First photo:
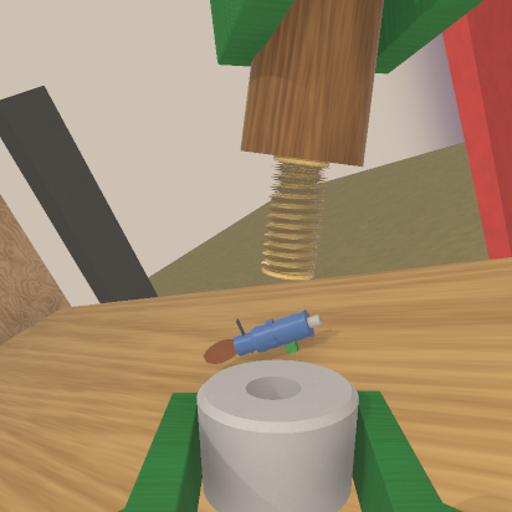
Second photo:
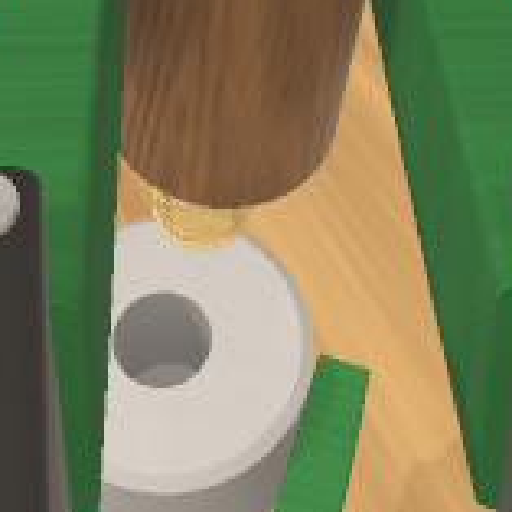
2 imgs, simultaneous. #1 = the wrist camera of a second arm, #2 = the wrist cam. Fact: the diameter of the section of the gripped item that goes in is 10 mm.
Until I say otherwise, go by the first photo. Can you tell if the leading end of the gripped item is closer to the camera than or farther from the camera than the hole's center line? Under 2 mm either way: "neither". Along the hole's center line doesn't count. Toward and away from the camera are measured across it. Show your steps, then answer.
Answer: The first photo: tip at (287, 274), hole at (273, 387)
The second photo: tip at (201, 205), hole at (162, 338)
Let g be the gap along the axis, d the offset away from the first photo's camera, and s the offset to the right in the first photo
s ≈ 2.4 mm
In the first photo it looks 20.7 mm out along the axis: 0.91 g + 0.42 d - 0.01 s = 20.7
In the second photo it looks 12.0 mm out along the axis: 0.4 g + 0.81 d - 0.43 s = 12.0
Solving: g = 19.9 mm, d = 6.3 mm
Answer: Farther
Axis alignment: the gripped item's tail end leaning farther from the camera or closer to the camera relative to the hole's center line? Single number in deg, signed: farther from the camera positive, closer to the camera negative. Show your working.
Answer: If it were straight, the gripped item would be seen about 77° from end-on
It's seen about 79° from end-on
Its tail end leans 79 - 77 = 2° farther from the camera, so its tip points closer to the camera
Answer: +2
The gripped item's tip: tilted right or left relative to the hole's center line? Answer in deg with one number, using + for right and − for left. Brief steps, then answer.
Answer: Tip at (287, 274)
30 mm back along its center line: (311, 84)
If it were straight, that would be at (290, 82)
The difference has a component of 21.3 px right
At about 6.32 px/mm, that's 21.3 / 6.32 = 3.4 mm
Its tail end leans asin(3.4 / 30) = 7° that way, so its tip points left
Answer: -7
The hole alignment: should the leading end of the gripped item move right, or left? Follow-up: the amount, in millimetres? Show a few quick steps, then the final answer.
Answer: Tip at (287, 274), hole at (273, 387)
Gap along the axis ≈ 20.0 mm
Pushed straight in, it lands at (286, 374)
Its miss has a component of 12.4 px right
Scale that way ≈ 5.12 px/mm
Offset = 12.4 / 5.12 = 2.4 mm
Answer: 2.4 mm left
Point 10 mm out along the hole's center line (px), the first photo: (273, 337)
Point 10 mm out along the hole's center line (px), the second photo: (158, 297)
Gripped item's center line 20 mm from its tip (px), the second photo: (222, 97)
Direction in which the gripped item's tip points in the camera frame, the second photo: [-0.13, 0.65, 0.75]
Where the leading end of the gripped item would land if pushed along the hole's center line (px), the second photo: (204, 294)
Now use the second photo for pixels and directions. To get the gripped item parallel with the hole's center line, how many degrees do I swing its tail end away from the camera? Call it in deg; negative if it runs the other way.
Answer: +1
